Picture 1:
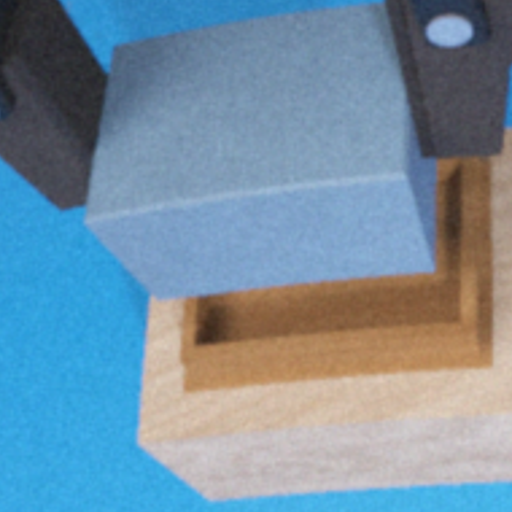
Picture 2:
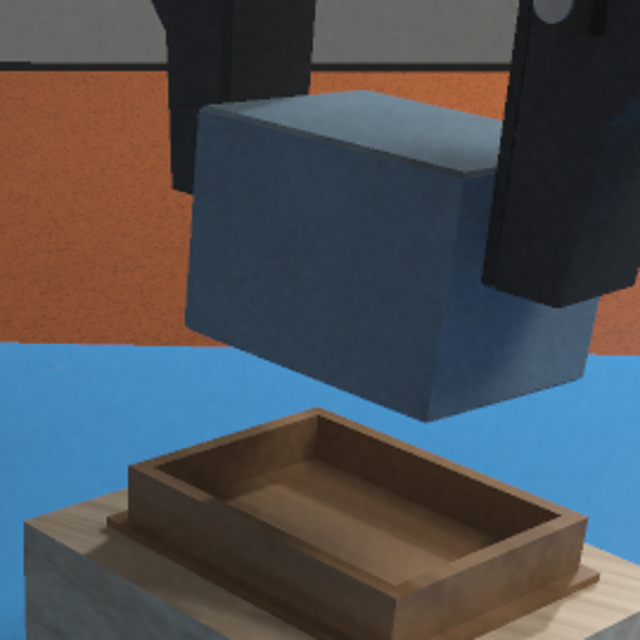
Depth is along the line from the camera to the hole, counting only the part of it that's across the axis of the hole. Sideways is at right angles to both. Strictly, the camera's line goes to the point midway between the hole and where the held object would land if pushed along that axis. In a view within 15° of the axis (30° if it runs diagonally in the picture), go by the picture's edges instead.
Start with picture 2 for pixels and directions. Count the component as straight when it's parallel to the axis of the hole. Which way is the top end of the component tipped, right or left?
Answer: It's tipped right.

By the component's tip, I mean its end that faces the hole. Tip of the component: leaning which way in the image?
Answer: Left

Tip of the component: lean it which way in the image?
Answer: Right

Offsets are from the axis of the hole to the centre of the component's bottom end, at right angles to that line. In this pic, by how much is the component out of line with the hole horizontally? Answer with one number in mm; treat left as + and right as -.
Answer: -1.5 mm

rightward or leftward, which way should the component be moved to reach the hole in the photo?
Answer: leftward

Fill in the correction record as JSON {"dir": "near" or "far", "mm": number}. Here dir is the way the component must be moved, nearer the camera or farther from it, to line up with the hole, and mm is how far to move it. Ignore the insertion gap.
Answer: {"dir": "near", "mm": 0.9}

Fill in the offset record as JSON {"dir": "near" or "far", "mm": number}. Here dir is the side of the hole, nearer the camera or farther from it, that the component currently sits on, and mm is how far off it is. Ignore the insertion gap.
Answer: {"dir": "far", "mm": 0.9}

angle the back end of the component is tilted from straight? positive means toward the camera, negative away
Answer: -2°

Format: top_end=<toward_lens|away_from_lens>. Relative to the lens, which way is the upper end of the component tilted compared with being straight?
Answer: top_end=away_from_lens
